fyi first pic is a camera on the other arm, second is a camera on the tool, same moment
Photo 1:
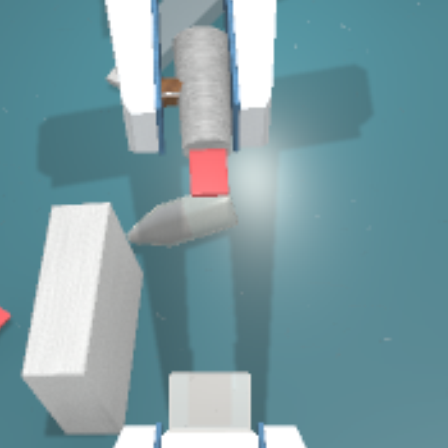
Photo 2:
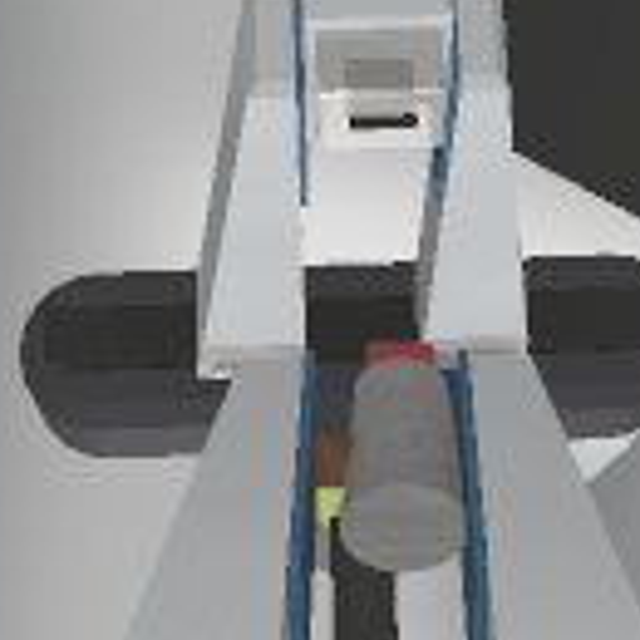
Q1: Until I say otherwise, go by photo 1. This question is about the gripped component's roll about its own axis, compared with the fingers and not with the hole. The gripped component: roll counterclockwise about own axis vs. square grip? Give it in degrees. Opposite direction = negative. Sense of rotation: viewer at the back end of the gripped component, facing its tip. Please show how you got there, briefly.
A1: Across its tip, its midline runs from (191, 196) to (228, 194)
Square in the fingers, that would run from (191, 196) to (228, 194)
So it's rolled about 0°
Answer: 0

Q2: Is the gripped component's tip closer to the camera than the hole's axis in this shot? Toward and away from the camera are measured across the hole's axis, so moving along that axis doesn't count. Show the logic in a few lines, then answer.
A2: Photo 1: tip at (210, 195), hole at (209, 373)
Photo 2: tip at (400, 347), hole at (383, 122)
Let g be the gap along the axis, d the offset away from photo 1's camera, and s the offset to the right in photo 1
s ≈ 0.0 mm
In photo 1 it looks 35.0 mm out along the axis: 1.0 g - 0.01 d = 35.0
In photo 2 it looks 24.9 mm out along the axis: 0.68 g - 0.73 d + 0.05 s = 24.9
Solving: g = 35.0 mm, d = -1.5 mm
Answer: yes

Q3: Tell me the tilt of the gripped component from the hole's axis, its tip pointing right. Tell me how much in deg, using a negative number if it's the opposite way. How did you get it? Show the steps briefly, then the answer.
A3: Tip at (210, 195)
30 mm back along its center line: (202, 72)
If it were straight, that would be at (210, 42)
The difference has a component of 7.5 px left
At about 4.94 px/mm, that's 7.5 / 4.94 = 1.5 mm
Its back end leans asin(1.5 / 30) = 3° that way, so its tip points right
Answer: 3

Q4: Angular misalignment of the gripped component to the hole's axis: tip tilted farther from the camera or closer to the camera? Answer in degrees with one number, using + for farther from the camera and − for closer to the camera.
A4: -23

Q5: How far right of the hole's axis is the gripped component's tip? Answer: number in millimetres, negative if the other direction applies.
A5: 0.0
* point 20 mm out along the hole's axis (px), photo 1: (209, 272)
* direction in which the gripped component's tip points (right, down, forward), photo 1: [0.05, 0.92, -0.38]
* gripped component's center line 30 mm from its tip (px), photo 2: (403, 484)
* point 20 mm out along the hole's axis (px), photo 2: (392, 239)
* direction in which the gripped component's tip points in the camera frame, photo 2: [-0.01, -0.39, 0.92]
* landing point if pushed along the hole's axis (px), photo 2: (383, 132)
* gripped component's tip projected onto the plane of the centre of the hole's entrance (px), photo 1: (210, 373)

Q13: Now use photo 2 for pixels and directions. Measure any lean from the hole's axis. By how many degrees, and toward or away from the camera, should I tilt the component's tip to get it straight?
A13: 23 degrees, toward the camera.

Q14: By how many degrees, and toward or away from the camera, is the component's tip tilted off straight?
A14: 23 degrees, away from the camera.
